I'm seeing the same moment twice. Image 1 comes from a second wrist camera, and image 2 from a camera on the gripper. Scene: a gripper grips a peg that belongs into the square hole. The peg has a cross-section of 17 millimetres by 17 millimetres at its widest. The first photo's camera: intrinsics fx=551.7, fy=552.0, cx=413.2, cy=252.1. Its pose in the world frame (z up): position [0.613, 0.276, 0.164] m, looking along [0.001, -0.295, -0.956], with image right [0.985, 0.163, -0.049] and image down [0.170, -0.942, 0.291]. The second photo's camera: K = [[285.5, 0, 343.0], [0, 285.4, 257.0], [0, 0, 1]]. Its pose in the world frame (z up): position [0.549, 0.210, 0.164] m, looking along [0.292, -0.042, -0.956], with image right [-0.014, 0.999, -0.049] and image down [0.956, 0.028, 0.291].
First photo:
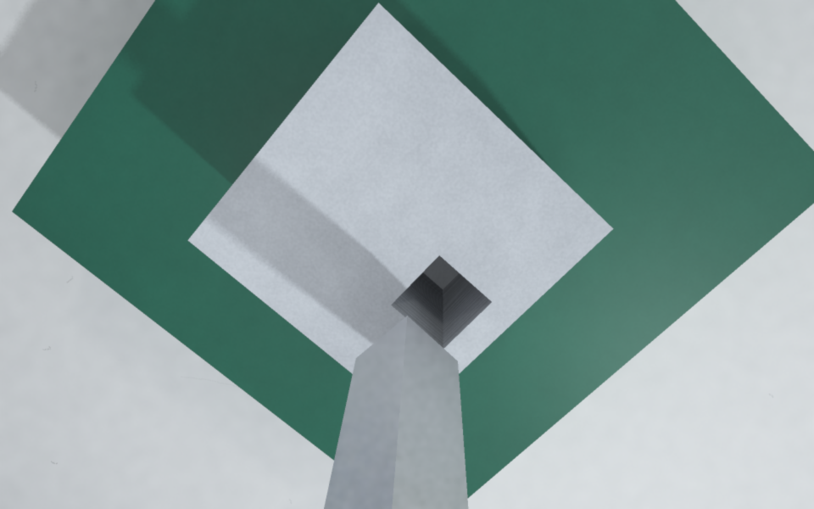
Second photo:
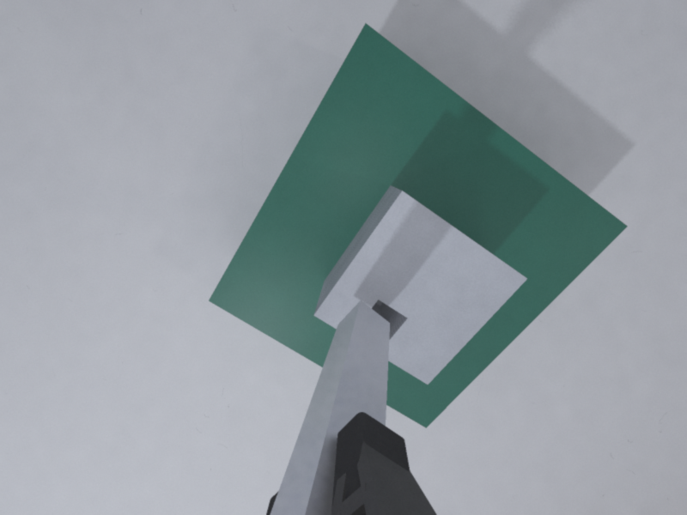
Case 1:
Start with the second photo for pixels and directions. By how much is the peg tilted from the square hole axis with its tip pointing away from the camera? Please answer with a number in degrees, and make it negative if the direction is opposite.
-1

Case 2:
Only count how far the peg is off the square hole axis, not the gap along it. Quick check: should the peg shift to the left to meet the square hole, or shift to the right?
It should shift to the right.

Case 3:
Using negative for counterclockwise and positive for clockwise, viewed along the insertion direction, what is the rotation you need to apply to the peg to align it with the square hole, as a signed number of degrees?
-4°

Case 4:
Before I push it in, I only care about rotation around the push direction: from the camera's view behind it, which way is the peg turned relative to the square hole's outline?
Clockwise

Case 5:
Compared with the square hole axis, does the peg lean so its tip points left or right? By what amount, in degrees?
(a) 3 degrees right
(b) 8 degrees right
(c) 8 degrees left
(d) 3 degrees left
b

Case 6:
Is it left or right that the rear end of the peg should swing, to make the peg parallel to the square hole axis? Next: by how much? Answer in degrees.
right, 8 degrees

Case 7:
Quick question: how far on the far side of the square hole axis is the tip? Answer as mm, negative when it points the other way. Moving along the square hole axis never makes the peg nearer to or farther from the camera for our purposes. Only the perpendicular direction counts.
-7.7

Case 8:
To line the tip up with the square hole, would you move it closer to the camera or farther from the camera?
farther
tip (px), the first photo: [406, 359]
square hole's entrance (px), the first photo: [441, 303]
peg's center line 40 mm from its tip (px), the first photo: [396, 499]
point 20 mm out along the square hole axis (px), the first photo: [441, 338]
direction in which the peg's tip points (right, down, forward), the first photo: [0.03, -0.41, 0.91]
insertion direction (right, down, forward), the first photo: [0.05, -0.29, 0.96]
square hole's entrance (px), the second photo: [382, 322]
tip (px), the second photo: [363, 323]
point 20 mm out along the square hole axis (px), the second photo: [386, 345]
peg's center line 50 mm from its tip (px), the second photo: [345, 414]
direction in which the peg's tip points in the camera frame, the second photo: [0.18, -0.32, 0.93]
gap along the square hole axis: 13.4 mm
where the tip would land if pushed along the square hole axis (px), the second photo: [363, 310]
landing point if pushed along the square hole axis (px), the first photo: [409, 335]
